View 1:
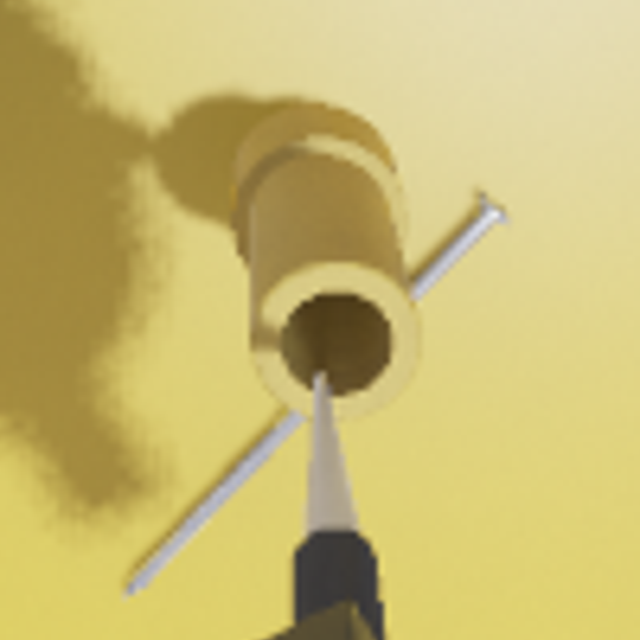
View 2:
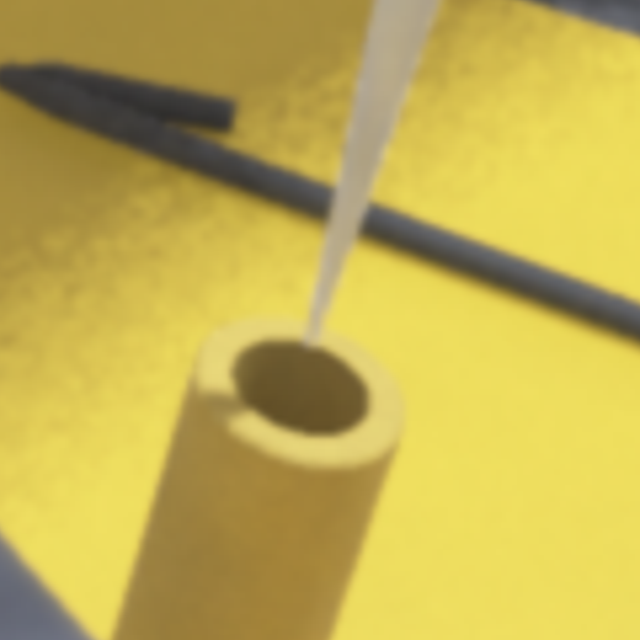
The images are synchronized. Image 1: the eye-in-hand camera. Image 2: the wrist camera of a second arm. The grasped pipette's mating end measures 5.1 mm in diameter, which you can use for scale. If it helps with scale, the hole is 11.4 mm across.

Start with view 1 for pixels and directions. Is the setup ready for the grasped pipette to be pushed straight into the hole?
Yes. It's lined up and straight, so slide it straight in.
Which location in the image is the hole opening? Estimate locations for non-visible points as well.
(336, 344)
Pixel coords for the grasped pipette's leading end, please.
(320, 377)
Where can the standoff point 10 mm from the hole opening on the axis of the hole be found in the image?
(341, 382)
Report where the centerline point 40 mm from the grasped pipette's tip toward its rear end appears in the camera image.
(334, 561)
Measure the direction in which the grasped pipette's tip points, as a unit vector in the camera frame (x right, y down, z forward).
[0.04, -0.51, 0.86]
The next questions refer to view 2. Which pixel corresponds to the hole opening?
(300, 386)
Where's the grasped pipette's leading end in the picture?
(310, 343)
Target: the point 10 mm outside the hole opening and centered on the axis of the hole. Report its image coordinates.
(331, 292)
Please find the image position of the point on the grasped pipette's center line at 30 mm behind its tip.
(396, 36)
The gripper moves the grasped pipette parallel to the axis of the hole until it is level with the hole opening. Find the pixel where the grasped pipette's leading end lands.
(291, 401)
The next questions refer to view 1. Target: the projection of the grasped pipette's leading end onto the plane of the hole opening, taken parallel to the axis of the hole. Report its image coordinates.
(317, 353)
